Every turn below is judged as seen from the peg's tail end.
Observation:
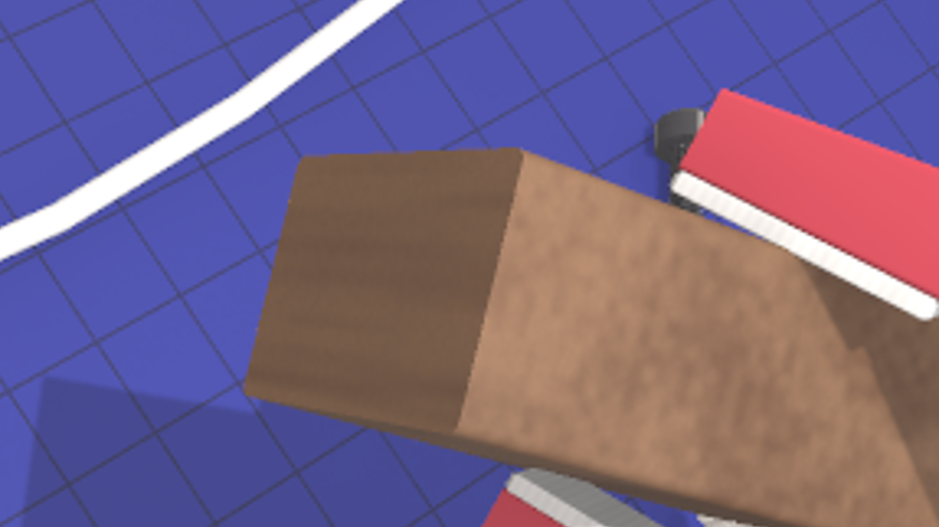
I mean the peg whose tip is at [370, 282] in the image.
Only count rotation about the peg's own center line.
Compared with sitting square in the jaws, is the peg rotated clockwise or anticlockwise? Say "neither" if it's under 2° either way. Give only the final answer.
clockwise

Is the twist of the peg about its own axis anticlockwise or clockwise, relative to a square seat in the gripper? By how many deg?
21° clockwise

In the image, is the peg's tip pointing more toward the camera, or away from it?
toward
